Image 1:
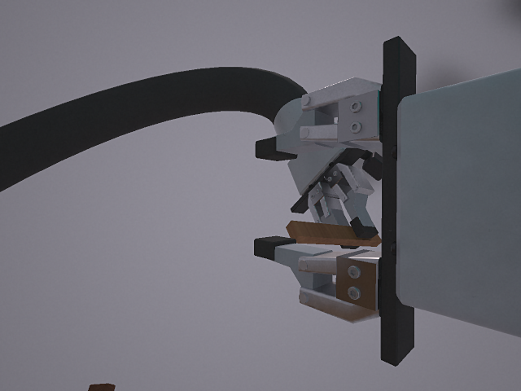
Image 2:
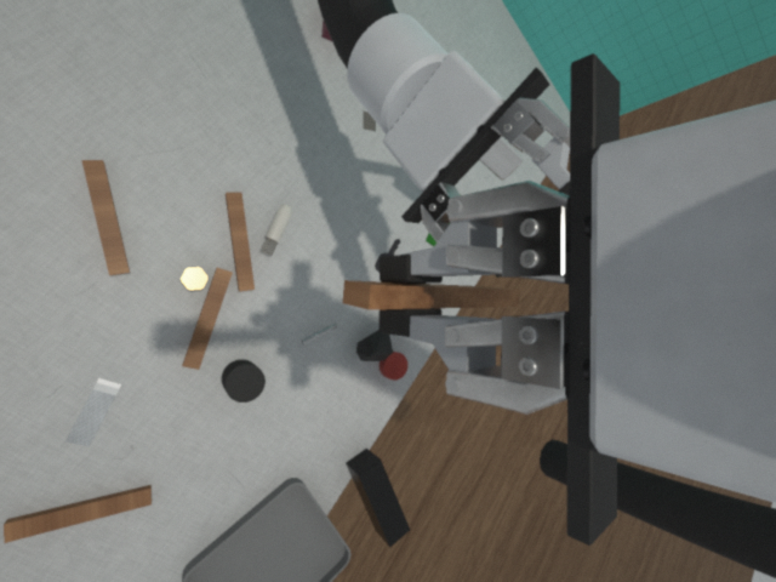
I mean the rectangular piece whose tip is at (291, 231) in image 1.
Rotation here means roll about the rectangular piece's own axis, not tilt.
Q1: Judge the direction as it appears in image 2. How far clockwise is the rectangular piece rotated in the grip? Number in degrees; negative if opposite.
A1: 7
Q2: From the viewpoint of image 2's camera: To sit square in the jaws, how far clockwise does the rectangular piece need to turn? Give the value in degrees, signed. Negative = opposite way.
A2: -7
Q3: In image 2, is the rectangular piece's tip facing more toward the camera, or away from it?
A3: away
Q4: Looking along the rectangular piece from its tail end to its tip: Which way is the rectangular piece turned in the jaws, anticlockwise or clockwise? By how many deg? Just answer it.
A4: clockwise, 7°
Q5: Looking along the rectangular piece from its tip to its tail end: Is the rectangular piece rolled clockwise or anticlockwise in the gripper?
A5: anticlockwise
